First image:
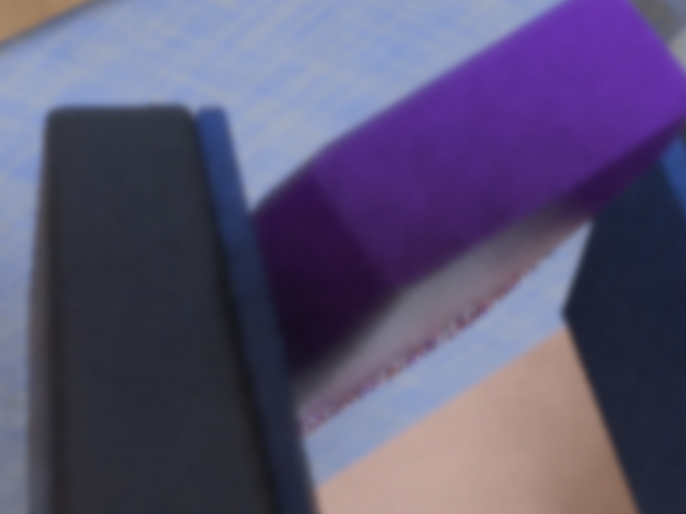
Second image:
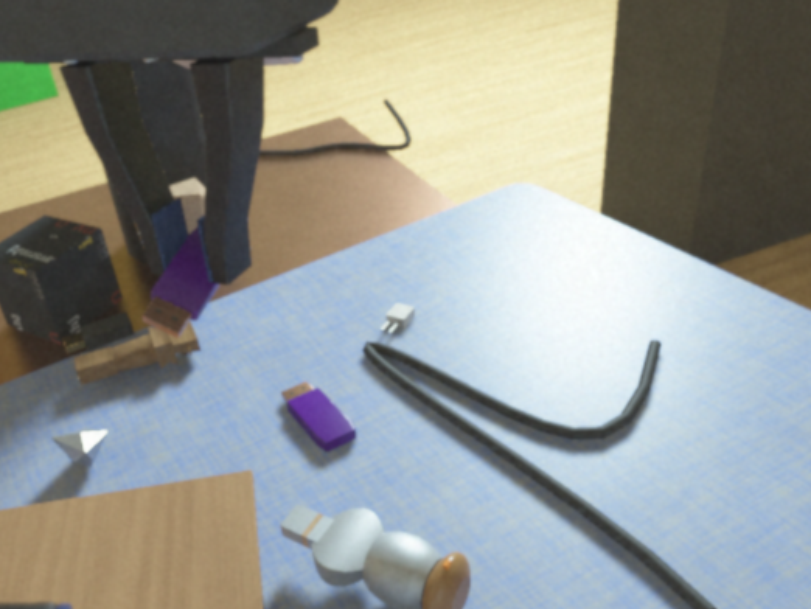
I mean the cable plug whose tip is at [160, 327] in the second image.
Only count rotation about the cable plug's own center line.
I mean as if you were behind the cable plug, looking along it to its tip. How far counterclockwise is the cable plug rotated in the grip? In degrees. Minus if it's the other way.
27

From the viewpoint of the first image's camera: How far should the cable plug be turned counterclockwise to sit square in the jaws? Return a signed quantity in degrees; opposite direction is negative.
-27

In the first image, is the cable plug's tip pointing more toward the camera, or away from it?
away

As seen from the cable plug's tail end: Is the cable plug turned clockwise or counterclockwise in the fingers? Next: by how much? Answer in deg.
27 degrees counterclockwise

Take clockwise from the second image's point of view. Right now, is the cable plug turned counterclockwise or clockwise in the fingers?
clockwise
